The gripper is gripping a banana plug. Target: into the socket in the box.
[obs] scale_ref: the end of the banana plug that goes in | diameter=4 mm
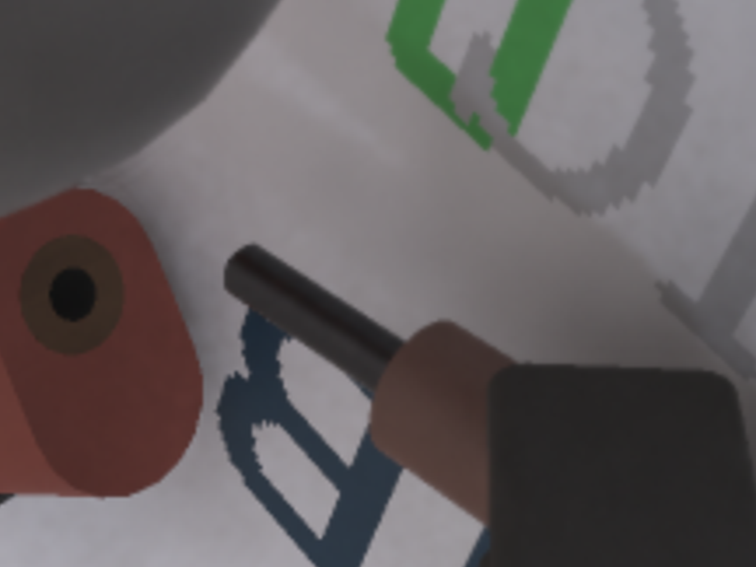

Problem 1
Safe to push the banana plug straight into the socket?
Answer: Not yet. Tilt the banana plug's back end 32° up in the image and 12° closer to the camera, pivoting on its tip. Move the banana plug 1 mm closer to the camera. Then push it straight in.
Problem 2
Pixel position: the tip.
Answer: [238, 265]
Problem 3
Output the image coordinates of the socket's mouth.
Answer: [72, 294]
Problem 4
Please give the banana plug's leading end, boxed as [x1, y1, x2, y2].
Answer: [224, 247, 252, 283]
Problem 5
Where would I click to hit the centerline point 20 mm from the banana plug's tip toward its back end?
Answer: [441, 401]
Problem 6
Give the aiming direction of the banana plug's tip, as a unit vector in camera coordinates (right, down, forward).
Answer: [-0.71, -0.29, 0.64]
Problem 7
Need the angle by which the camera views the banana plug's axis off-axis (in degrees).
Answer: 53°
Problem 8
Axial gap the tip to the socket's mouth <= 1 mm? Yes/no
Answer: No
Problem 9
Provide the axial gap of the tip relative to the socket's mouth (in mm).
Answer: 24 mm
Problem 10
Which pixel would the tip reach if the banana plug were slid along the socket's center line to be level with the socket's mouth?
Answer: [83, 288]
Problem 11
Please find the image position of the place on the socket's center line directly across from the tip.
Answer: [226, 272]
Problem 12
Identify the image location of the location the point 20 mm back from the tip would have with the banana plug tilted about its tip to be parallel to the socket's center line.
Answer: [406, 240]
